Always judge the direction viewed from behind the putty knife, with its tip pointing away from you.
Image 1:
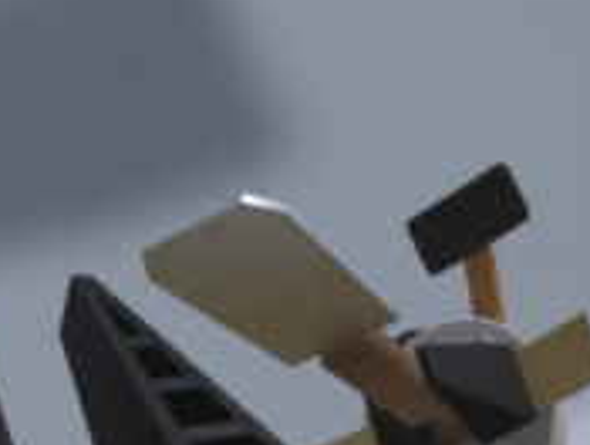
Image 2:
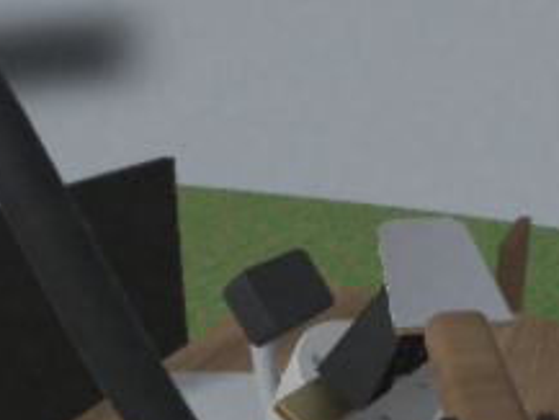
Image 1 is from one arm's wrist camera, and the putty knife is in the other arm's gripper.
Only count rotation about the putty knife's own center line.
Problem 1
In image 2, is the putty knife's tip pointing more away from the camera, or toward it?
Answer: Away
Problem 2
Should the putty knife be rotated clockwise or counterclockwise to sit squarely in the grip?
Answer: Clockwise
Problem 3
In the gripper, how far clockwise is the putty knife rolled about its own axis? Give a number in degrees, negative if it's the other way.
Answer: -4
